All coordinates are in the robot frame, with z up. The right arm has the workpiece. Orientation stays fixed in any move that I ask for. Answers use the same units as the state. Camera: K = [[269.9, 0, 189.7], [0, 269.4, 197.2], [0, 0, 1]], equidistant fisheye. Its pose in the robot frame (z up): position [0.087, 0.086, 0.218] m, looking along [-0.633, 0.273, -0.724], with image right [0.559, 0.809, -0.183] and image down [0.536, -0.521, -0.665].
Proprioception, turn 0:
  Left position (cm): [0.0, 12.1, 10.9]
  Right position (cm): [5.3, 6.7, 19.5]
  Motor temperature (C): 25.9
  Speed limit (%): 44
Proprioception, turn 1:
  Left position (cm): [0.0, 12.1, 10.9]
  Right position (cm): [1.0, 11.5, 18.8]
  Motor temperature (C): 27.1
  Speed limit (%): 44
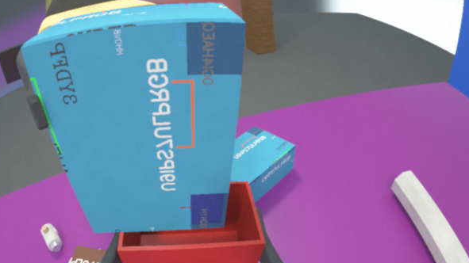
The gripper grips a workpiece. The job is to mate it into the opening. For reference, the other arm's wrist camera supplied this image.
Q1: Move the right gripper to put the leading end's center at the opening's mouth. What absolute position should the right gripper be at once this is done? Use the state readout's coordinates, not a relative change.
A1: [2.3, 12.4, 18.5]
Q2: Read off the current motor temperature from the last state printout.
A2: 27.1 C
